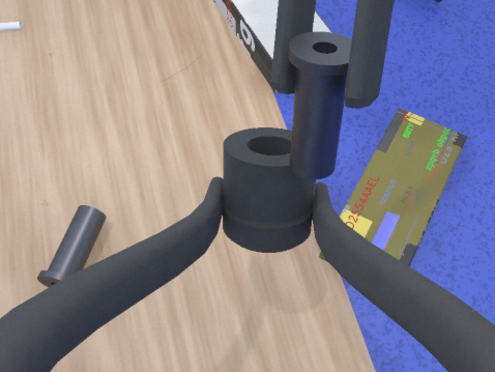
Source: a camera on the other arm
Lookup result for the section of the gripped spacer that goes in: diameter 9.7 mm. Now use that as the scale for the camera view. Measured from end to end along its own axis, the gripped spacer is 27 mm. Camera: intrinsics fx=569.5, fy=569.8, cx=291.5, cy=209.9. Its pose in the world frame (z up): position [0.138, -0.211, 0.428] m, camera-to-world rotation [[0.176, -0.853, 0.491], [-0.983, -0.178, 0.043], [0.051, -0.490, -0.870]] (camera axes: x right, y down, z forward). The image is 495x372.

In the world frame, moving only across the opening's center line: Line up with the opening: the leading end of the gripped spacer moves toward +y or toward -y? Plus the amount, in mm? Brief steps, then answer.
Move to the right ≈ -9.4 mm, along [0.12, -0.99, 0.01]
Move away from the viewer ≈ 13.9 mm, along [0.85, 0.10, -0.51]
y: -9.4 × -0.99 + 13.9 × 0.1 = 10.7 mm
Answer: +y, 10.7 mm

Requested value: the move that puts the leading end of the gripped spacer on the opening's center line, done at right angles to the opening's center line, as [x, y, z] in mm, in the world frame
[10.7, 10.7, -7.2]

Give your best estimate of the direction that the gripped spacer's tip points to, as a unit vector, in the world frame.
[-0.31, -0.04, -0.95]

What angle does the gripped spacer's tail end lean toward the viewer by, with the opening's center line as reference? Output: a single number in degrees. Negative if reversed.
12

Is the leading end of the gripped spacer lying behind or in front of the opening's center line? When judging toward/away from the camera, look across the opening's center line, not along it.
in front

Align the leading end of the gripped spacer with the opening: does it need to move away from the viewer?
yes

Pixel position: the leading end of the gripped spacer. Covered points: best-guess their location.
(312, 165)

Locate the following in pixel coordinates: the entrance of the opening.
(271, 145)

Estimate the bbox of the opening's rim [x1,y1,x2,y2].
[247, 136, 295, 155]

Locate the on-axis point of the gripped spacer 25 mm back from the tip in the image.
(323, 57)

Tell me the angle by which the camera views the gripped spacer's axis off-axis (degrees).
52 degrees

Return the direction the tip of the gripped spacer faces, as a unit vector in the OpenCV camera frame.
[-0.06, 0.74, 0.67]

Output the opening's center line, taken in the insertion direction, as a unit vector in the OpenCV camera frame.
[-0.07, 0.87, 0.50]

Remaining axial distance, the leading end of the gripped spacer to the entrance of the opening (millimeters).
2.2 mm

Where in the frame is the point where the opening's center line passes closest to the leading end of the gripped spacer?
(271, 136)

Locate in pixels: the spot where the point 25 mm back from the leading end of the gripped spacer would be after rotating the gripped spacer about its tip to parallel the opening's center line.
(323, 46)
